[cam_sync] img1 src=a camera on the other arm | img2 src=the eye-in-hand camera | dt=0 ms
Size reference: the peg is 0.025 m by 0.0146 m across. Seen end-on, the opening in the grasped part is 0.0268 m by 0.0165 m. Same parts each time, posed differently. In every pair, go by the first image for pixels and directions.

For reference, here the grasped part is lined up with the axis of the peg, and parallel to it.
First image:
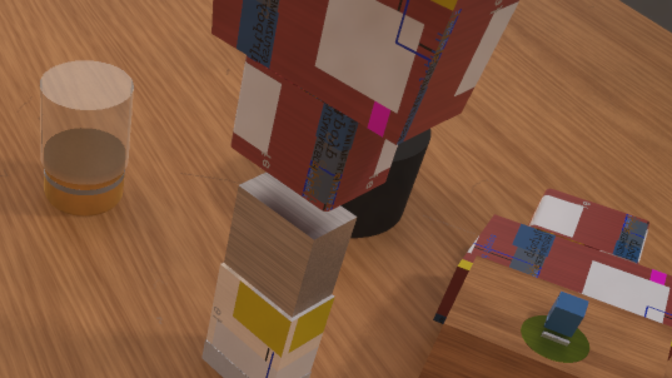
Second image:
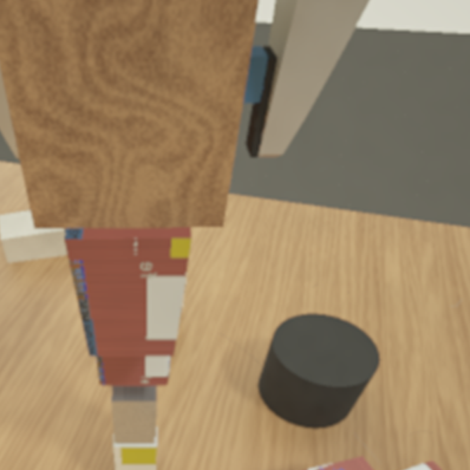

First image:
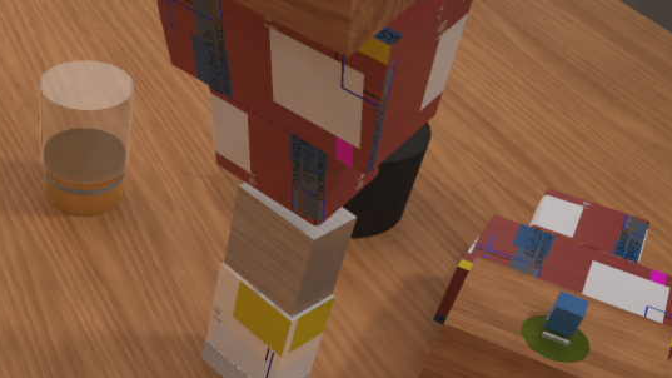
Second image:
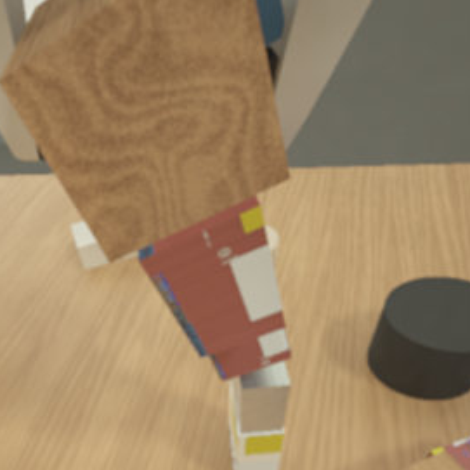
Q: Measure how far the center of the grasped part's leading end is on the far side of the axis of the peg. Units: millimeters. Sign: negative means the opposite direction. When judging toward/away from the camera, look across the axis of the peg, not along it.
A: -4.5
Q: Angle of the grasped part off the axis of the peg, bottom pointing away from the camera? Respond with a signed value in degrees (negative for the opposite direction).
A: 14
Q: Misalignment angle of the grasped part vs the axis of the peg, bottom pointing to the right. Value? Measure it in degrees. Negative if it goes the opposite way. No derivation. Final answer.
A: 9
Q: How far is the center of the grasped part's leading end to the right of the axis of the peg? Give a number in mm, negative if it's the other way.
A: -2.3
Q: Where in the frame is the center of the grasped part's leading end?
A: (294, 167)
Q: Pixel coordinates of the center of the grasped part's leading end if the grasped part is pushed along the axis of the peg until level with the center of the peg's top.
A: (284, 209)

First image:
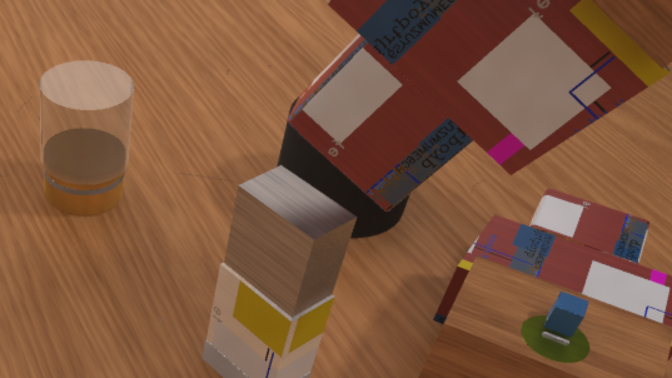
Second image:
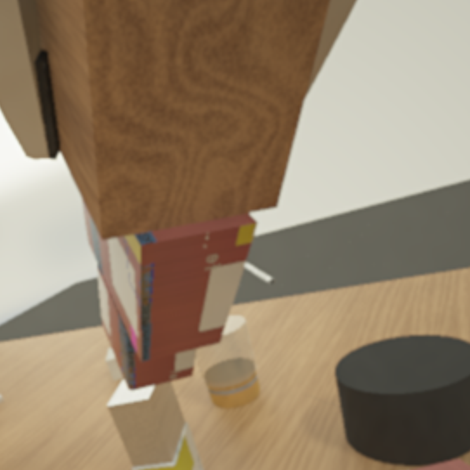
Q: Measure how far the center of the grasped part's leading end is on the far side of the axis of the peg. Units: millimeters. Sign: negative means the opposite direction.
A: 5.2
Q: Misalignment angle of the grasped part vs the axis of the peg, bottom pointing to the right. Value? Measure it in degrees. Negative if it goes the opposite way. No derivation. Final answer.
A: -31
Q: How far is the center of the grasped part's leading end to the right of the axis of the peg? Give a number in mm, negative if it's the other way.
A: 7.3
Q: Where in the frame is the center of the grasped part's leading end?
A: (342, 151)
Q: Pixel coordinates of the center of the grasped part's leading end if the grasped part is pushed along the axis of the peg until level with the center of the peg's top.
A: (330, 195)

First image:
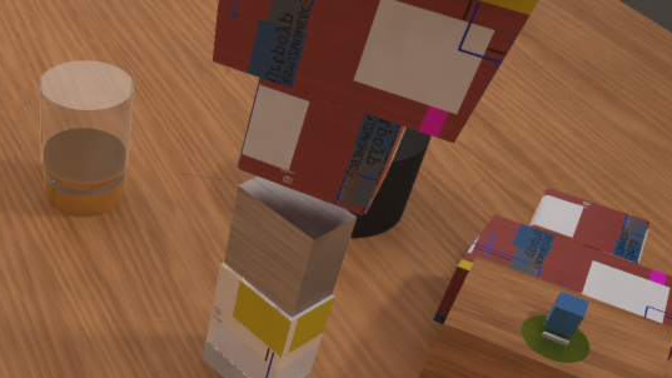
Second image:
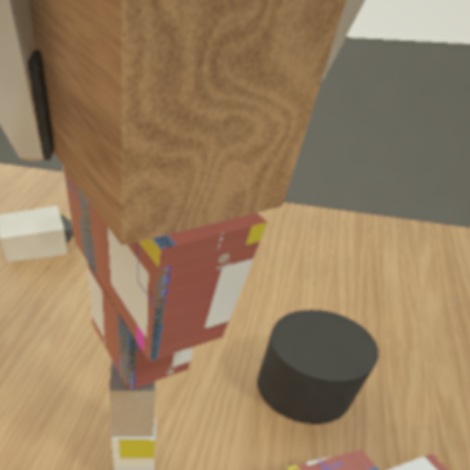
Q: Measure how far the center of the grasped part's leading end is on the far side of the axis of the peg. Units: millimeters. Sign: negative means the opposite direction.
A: 1.3
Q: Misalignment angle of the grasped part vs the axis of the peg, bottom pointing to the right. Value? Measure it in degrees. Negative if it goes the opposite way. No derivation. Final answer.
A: -3
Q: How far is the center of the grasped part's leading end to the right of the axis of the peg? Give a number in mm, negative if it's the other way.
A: 1.8
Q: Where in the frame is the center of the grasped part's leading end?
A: (312, 169)
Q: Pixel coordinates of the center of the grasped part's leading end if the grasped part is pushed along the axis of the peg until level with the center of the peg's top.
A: (305, 199)
